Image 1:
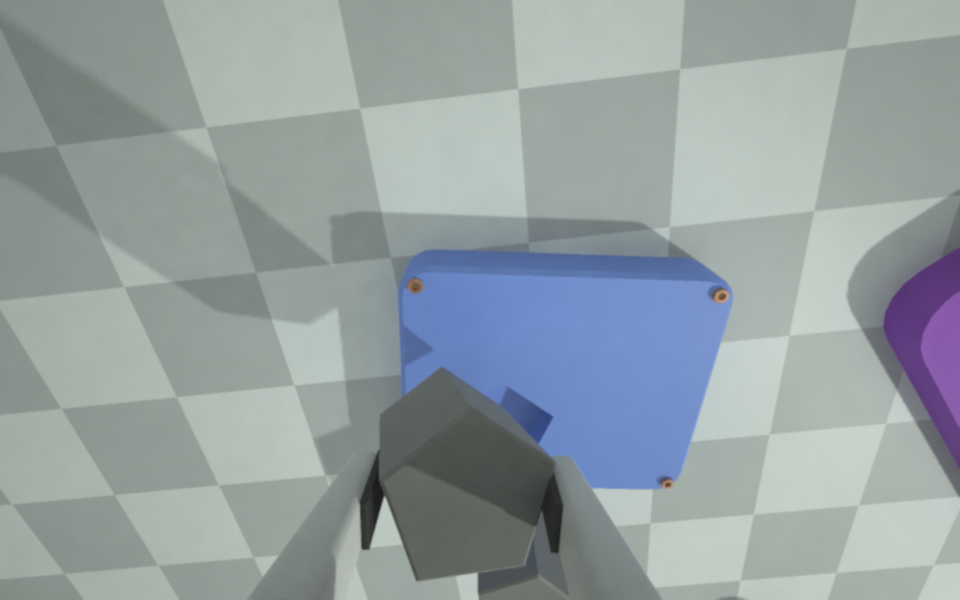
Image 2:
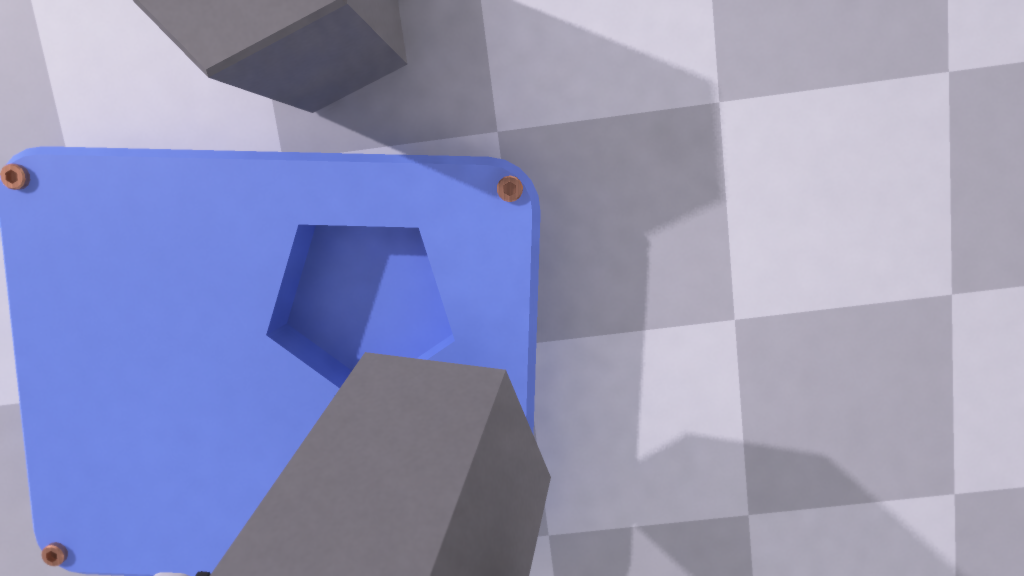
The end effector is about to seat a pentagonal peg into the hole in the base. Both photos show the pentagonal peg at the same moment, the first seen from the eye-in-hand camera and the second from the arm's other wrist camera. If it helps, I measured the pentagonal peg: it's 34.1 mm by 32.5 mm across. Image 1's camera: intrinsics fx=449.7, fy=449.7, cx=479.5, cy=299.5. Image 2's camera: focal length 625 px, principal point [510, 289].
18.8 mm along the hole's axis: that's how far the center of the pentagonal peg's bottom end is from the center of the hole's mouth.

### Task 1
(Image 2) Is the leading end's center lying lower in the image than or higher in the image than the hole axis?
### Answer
Lower
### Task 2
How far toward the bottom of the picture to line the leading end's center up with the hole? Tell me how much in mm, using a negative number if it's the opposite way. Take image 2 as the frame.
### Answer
-15.9
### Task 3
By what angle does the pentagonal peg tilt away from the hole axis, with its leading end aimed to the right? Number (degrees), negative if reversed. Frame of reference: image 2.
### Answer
11
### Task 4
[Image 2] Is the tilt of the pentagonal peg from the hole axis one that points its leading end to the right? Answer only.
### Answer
Yes
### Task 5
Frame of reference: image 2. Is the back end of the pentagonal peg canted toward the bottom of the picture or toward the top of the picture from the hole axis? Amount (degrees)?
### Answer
Down, 22°
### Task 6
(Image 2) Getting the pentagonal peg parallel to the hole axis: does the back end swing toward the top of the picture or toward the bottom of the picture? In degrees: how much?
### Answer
Up, 22°
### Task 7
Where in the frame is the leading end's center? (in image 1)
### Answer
[442, 429]
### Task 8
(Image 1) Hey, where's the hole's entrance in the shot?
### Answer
[499, 429]
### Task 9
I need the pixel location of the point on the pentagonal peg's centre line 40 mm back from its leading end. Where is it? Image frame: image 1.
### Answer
[469, 495]
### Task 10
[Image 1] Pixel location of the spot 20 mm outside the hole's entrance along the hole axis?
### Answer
[503, 475]
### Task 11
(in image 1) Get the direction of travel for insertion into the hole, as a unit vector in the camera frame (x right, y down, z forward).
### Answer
[-0.01, -0.42, 0.91]
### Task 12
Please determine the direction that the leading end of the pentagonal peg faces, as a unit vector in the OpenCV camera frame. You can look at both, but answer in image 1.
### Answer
[-0.21, -0.04, 0.98]
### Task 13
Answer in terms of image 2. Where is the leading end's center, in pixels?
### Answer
[443, 431]
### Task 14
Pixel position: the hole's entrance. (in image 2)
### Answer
[359, 307]
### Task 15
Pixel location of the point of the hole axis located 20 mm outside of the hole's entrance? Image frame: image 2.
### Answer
[324, 333]
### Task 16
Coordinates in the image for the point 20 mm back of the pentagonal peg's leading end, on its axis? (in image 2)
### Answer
[395, 540]
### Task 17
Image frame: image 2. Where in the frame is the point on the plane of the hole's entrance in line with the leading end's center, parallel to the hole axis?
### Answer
[457, 392]
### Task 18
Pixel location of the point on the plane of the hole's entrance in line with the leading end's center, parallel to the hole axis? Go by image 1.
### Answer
[446, 389]
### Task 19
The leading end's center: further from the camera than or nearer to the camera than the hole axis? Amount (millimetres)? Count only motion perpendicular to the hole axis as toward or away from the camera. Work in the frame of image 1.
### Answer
Nearer, 16.0 mm
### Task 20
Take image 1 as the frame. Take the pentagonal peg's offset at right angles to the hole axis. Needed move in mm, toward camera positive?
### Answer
-16.0 mm
